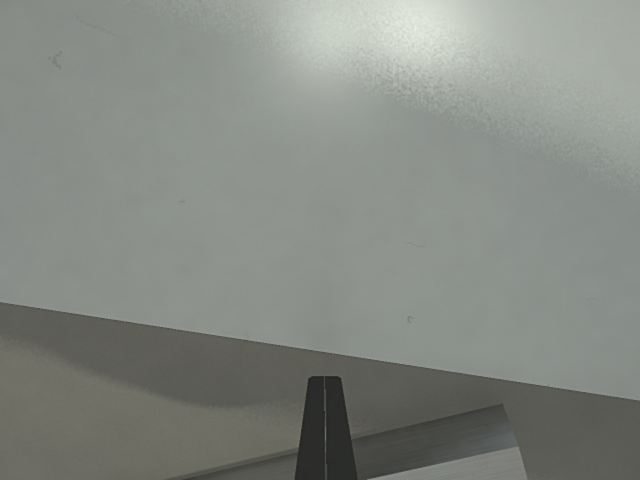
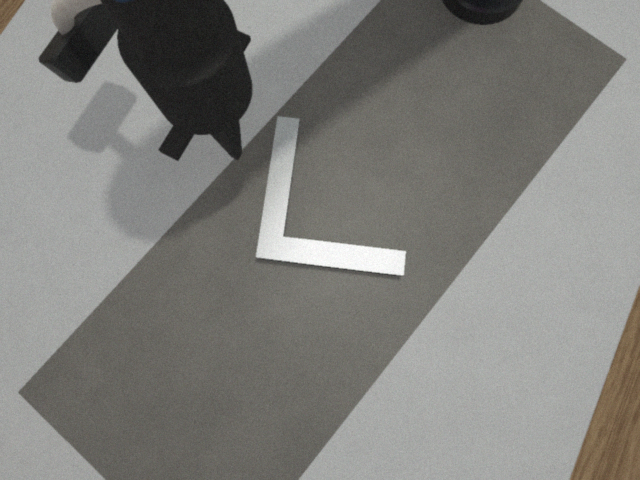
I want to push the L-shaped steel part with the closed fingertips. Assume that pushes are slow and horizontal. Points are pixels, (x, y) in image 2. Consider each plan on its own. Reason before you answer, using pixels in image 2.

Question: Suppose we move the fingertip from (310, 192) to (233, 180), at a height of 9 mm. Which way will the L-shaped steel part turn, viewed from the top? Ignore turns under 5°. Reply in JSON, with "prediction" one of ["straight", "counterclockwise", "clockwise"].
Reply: Center of mass: (306, 218)
Looking along the push, its line passes 25 mm right of the center of mass.
Pushing on the right turns it counterclockwise.
Answer: {"prediction": "counterclockwise"}

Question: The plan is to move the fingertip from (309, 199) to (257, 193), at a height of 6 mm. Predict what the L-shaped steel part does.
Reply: Center of mass: (306, 218)
Looking along the push, its line passes 19 mm right of the center of mass.
Pushing on the right turns it counterclockwise.
Answer: It slides, and turns counterclockwise by about 10° (seen from above).

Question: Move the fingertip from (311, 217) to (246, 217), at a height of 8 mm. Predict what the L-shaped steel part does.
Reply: Center of mass: (306, 218)
The line of the push goes through the center of mass.
That leaves almost no lever to turn it.
Answer: It slides along with almost no turn.

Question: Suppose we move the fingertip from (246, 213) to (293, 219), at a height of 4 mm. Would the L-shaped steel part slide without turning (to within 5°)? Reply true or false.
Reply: Center of mass: (306, 218)
Looking along the push, its line passes 2 mm right of the center of mass.
That leaves almost no lever to turn it.
Answer: true

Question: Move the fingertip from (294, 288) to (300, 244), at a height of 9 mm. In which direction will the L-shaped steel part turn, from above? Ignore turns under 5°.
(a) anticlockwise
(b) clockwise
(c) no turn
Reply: Center of mass: (306, 218)
Looking along the push, its line passes 2 mm left of the center of mass.
That leaves almost no lever to turn it.
Answer: c

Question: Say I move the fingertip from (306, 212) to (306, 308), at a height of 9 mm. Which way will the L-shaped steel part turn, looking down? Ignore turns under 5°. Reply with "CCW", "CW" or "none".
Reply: Center of mass: (306, 218)
Looking along the push, its line passes 1 mm right of the center of mass.
That leaves almost no lever to turn it.
Answer: none

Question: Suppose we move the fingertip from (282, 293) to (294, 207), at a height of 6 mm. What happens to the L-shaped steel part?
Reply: Center of mass: (306, 218)
Looking along the push, its line passes 13 mm left of the center of mass.
Pushing on the left turns it clockwise.
Answer: It slides, and turns clockwise by about 25° (seen from above).

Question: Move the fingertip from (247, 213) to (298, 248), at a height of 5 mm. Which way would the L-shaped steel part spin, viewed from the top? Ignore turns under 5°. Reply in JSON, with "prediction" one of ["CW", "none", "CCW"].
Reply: Center of mass: (306, 218)
Looking along the push, its line passes 27 mm right of the center of mass.
Pushing on the right turns it counterclockwise.
Answer: {"prediction": "CCW"}
